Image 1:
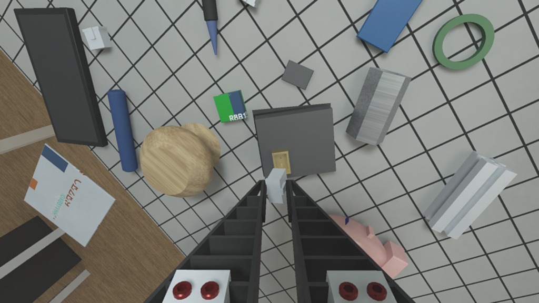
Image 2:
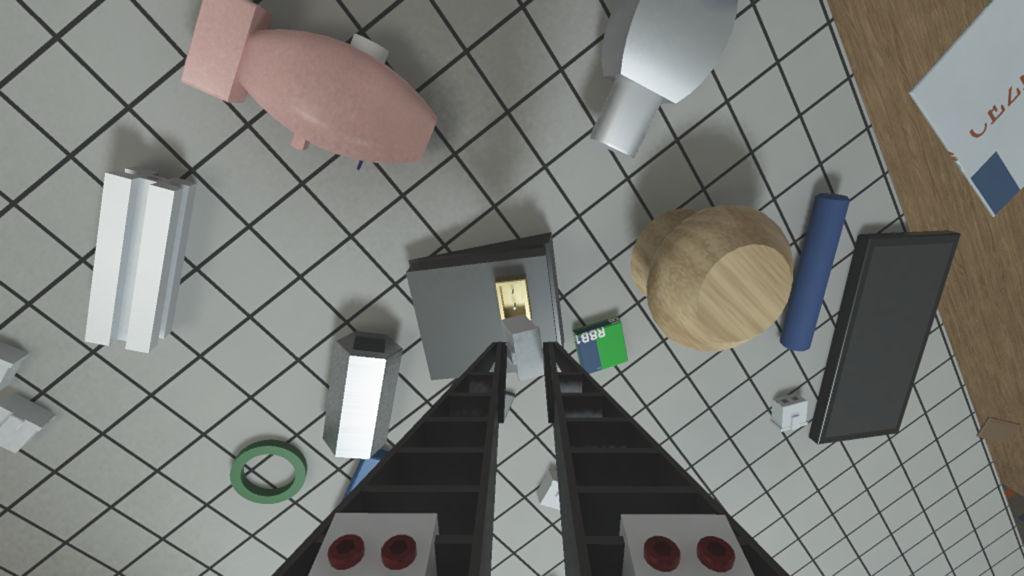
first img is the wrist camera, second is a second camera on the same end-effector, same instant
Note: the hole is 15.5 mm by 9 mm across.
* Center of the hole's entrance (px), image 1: (281, 163)
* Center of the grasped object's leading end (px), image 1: (280, 178)
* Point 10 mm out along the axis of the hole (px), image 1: (282, 169)
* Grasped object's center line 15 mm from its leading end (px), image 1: (274, 190)
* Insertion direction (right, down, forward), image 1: [-0.02, -0.36, 0.93]
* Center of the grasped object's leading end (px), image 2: (515, 336)
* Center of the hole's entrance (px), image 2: (513, 303)
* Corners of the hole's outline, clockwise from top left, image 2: (499, 286), (522, 283), (527, 319), (505, 321)
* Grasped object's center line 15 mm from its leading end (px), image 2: (528, 353)
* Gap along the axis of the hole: 26.1 mm
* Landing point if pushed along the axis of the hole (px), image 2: (519, 306)
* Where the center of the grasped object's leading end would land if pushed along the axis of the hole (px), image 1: (278, 162)
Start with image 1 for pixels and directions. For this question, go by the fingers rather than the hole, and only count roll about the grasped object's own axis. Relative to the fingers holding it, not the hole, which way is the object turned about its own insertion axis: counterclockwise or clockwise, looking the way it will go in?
Counterclockwise
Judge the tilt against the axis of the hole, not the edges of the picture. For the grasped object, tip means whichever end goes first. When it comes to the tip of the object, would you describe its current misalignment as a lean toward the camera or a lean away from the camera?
Toward
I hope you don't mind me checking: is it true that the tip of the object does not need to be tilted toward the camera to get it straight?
Yes
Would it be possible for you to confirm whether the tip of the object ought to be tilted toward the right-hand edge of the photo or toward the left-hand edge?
It ought to be tilted toward the left-hand edge.
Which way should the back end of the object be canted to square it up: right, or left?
It should be canted right.
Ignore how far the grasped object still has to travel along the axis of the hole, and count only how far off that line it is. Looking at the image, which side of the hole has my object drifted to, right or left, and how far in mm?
Left, 2.0 mm
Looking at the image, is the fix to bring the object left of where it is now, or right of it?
The fix is to bring it right.
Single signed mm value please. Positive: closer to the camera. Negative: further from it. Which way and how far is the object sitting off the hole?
1.6
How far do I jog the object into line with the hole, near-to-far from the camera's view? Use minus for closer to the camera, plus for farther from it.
+1.6 mm
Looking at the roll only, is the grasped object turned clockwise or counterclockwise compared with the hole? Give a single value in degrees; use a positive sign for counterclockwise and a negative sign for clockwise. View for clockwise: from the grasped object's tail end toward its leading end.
-0.5
